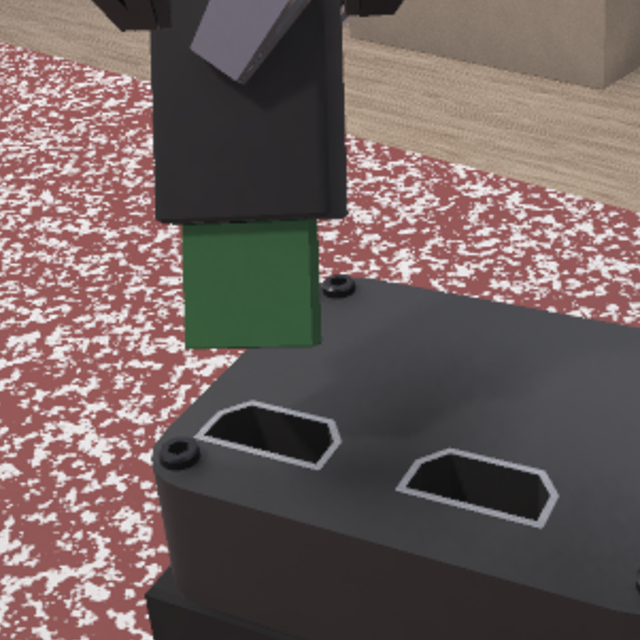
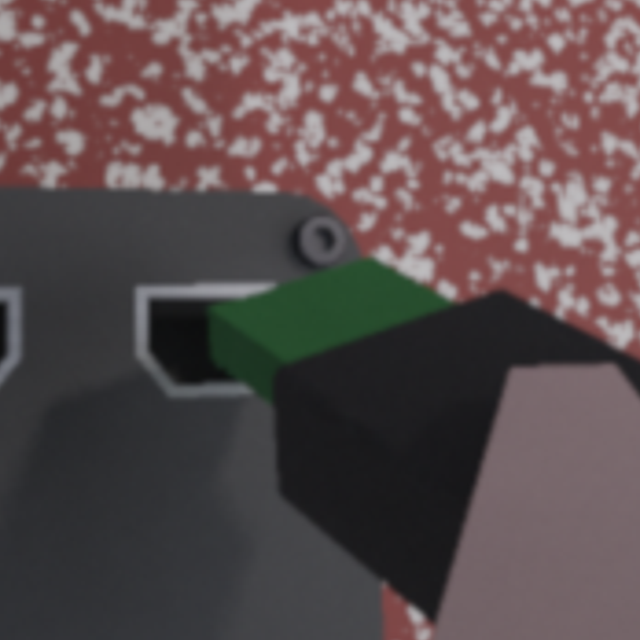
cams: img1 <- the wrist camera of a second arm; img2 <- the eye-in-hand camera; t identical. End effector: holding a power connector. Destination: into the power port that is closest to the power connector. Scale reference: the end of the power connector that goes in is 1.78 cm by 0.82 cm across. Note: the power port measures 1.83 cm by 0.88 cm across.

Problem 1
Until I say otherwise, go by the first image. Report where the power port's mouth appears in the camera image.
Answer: (274, 431)

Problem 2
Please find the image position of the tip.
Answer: (257, 346)

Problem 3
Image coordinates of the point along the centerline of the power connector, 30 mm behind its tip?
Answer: (250, 128)

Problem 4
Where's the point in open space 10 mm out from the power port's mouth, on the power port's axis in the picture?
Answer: (266, 373)

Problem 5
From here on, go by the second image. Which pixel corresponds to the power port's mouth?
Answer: (235, 339)

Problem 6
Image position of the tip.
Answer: (294, 320)

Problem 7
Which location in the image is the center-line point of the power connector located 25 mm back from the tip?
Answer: (449, 422)

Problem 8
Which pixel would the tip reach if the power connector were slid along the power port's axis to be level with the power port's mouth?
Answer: (243, 339)

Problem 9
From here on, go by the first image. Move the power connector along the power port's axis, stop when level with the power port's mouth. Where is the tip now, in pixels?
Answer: (268, 430)

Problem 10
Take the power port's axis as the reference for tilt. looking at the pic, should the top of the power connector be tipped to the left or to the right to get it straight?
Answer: left

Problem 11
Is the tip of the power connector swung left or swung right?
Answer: It's swung left.

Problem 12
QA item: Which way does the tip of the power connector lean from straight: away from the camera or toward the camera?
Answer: The tip leans 29° toward the camera.

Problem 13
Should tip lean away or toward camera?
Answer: away

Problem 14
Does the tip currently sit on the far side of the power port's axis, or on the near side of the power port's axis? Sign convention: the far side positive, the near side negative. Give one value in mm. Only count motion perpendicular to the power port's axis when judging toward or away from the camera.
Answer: 1

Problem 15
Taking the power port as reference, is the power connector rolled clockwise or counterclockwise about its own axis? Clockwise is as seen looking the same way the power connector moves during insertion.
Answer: Counterclockwise

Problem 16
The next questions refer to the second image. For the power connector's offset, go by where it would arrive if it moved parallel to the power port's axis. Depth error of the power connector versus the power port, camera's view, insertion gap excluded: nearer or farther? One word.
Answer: farther

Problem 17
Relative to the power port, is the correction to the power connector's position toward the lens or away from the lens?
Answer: Toward the lens
